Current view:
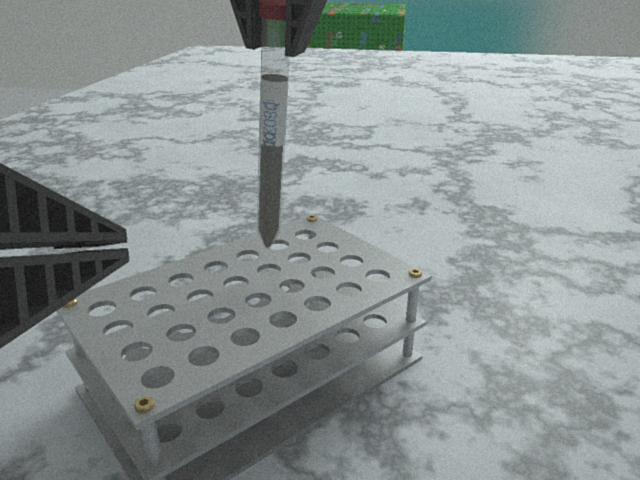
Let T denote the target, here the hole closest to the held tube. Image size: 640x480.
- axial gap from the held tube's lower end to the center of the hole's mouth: 12.1 mm
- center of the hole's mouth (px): [268, 269]
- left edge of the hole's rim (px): [256, 270]
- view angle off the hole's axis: 60°
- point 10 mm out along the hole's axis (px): [268, 251]
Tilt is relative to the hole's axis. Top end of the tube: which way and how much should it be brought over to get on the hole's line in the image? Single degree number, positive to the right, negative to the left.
-4°
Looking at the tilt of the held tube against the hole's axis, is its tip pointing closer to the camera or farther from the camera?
farther
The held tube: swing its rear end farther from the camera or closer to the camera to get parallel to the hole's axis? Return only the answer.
farther
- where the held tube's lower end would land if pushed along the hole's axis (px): [268, 270]
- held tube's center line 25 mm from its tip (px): [269, 200]
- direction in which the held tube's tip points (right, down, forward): [-0.09, 0.84, 0.53]
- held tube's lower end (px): [267, 247]
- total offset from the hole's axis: 0.3 mm
